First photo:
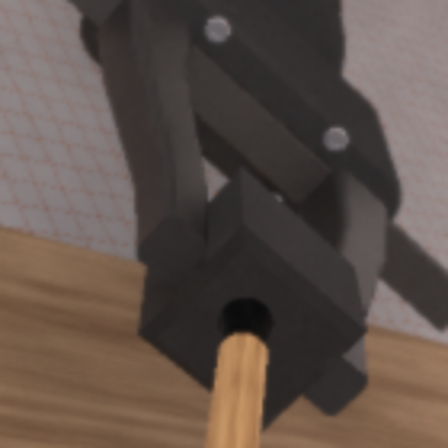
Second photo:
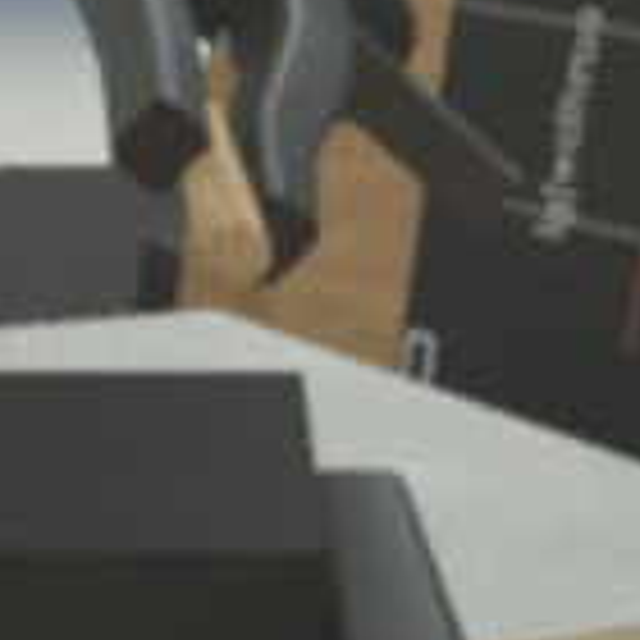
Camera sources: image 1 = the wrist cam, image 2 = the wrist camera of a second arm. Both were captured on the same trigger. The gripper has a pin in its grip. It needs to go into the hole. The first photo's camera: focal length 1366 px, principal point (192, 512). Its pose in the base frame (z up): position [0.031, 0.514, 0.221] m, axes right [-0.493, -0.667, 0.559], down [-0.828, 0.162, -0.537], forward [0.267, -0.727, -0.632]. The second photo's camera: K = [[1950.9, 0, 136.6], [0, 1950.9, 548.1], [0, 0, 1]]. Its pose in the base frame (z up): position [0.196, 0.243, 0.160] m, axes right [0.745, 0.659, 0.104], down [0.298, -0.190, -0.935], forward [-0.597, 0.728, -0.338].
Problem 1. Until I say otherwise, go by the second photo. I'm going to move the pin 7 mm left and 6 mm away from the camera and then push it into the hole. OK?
No. Tilt the pin's rear end 3 degrees right and 9 degrees toward the camera, pivoting on its tip. Then make that move, and guide it straight in.
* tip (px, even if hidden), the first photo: (243, 351)
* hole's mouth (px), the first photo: (245, 322)
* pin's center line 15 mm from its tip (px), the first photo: (234, 423)
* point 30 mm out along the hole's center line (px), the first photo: (248, 422)
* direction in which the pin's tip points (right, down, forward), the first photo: [0.10, -0.65, 0.75]
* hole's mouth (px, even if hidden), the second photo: (169, 474)
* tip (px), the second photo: (238, 256)
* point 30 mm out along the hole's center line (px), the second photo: (165, 306)
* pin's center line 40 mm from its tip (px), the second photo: (206, 156)
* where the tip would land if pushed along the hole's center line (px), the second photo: (253, 406)
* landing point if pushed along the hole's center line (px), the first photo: (241, 265)
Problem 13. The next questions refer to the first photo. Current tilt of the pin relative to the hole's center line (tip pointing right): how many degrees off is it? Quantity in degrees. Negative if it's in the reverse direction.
5
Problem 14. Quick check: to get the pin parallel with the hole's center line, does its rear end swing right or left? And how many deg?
right, 5 degrees
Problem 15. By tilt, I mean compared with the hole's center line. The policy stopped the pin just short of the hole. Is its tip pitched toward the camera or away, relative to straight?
Its tip is pitched toward the camera.
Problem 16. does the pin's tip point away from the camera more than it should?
no
